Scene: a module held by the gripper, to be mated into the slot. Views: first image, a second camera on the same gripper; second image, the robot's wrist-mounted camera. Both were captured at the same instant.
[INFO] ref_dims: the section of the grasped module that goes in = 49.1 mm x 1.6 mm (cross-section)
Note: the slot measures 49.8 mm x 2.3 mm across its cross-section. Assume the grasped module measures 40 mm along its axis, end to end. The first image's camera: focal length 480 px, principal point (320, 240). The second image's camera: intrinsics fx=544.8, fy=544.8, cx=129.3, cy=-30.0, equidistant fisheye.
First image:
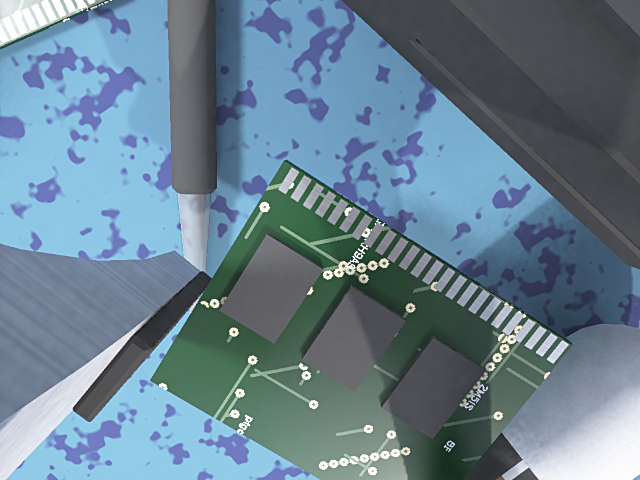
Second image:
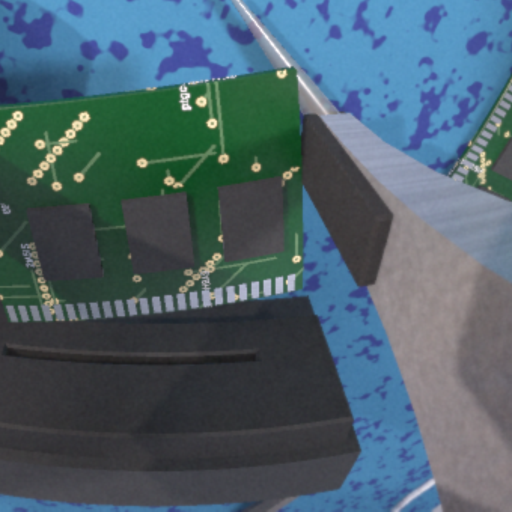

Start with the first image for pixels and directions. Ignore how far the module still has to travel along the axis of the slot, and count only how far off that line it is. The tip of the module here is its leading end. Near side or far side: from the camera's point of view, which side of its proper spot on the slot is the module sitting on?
Near side
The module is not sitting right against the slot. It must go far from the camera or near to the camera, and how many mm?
Far from the camera, by 8.0 mm.
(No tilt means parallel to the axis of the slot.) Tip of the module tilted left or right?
Left
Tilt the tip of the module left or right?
Right
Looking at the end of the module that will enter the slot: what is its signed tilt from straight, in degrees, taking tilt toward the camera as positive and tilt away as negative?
6°
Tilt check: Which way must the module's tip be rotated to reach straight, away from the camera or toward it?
The tip must be rotated 6° away from the camera.
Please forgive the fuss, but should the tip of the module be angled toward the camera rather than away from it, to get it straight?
No
